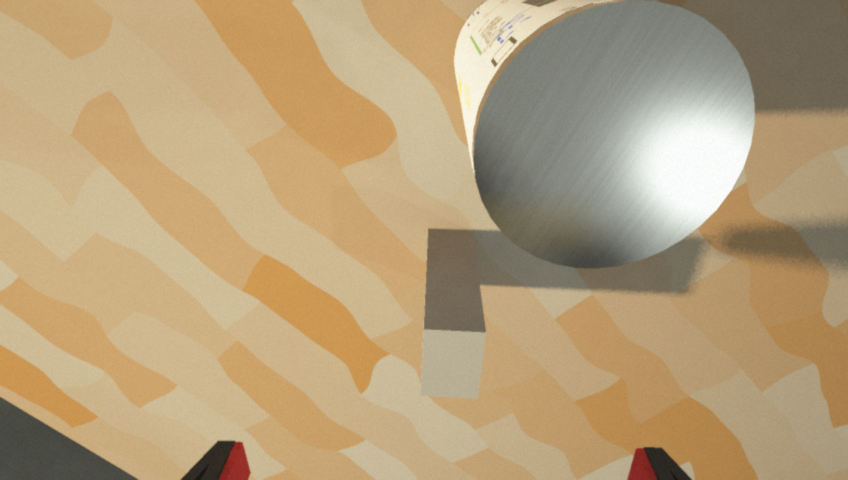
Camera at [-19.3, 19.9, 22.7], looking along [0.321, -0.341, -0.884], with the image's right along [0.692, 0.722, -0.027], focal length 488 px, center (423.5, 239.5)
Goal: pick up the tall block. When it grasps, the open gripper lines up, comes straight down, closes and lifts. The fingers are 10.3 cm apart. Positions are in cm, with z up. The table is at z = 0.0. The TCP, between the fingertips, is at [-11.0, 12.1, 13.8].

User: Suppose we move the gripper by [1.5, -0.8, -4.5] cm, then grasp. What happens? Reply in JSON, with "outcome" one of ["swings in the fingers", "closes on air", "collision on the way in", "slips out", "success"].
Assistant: {"outcome": "closes on air"}

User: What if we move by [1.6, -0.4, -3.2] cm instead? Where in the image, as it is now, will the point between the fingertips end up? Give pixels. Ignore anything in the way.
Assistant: [460, 406]

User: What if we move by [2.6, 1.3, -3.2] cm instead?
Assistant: [516, 398]

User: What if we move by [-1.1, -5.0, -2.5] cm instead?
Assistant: [309, 446]

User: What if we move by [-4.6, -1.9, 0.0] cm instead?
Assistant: [255, 401]

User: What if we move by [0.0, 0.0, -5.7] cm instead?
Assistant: [437, 328]

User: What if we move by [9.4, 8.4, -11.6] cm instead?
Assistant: [698, 271]
